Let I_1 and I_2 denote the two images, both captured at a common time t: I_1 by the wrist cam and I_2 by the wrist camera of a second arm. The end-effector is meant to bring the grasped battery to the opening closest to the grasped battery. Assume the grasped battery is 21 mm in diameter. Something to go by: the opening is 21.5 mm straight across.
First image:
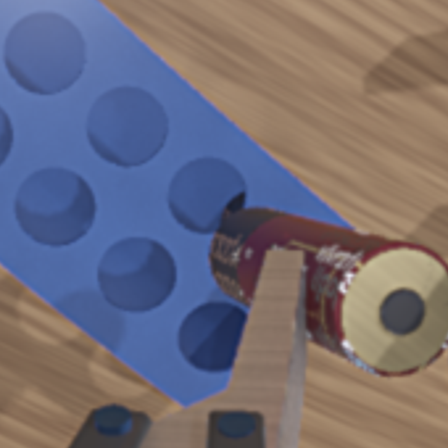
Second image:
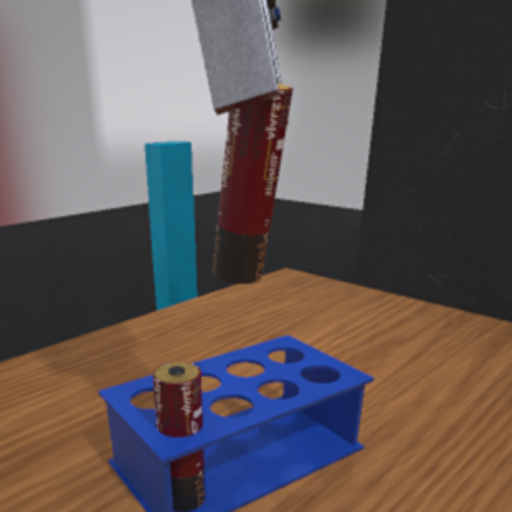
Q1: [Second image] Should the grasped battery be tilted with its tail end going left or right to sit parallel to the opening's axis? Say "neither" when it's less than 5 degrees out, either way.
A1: left
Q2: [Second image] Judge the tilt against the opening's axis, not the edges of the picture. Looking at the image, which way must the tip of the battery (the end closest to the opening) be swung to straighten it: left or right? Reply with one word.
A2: right
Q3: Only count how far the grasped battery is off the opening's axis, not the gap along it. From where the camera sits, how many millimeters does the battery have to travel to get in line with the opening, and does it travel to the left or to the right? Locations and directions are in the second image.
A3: 2 mm, to the left
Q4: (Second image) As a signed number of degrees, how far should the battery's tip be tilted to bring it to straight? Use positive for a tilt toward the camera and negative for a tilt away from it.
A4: +8°
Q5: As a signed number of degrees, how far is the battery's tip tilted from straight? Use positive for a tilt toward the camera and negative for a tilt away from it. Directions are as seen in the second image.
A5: -8°
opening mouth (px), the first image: (207, 196)
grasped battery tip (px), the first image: (256, 255)
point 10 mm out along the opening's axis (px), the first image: (213, 205)
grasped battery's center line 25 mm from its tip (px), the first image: (297, 271)
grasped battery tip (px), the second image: (237, 273)
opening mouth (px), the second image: (231, 405)
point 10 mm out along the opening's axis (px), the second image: (231, 387)
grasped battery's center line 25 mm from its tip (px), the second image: (245, 214)
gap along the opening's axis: 65 mm
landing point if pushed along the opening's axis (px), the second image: (236, 405)
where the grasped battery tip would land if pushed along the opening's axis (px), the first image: (206, 187)
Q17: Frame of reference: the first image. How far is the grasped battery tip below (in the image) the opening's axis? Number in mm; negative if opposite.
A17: -2
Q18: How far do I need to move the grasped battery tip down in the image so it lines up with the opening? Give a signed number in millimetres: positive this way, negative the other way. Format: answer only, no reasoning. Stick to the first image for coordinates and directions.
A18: 2
